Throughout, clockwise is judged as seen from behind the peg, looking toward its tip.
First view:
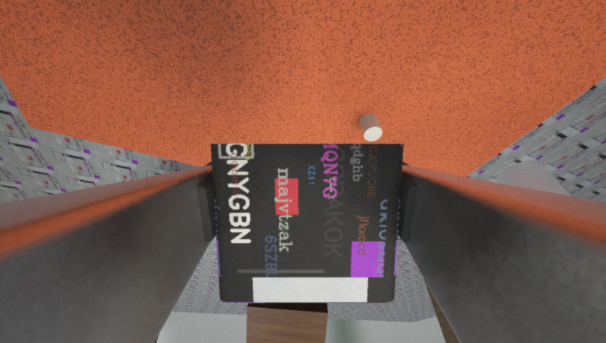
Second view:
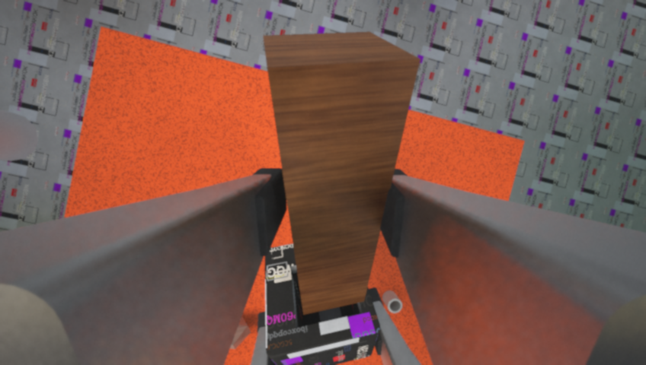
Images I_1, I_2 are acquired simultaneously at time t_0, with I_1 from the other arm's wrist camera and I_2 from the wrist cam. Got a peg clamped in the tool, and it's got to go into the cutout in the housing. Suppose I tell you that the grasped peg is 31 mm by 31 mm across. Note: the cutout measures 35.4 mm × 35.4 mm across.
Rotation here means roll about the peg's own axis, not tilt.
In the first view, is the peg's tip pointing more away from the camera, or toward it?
Toward
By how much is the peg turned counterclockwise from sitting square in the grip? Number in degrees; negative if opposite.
+13
